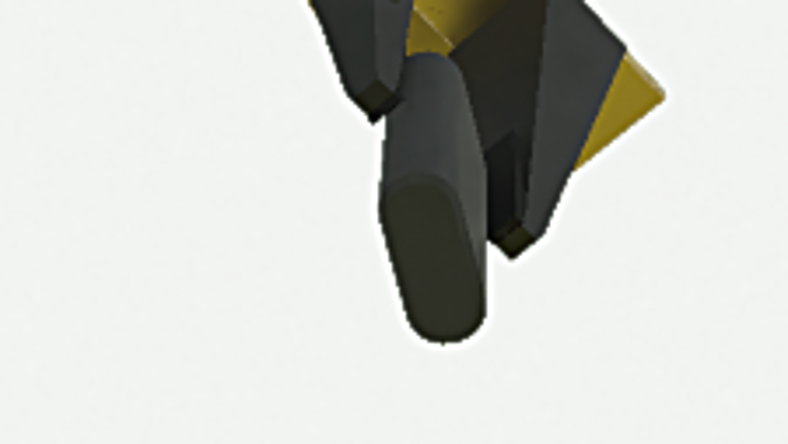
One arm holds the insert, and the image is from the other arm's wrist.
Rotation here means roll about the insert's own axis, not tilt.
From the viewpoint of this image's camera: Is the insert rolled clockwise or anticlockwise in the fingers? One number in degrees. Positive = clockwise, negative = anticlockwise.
28

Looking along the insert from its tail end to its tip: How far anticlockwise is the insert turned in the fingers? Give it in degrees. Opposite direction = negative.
28
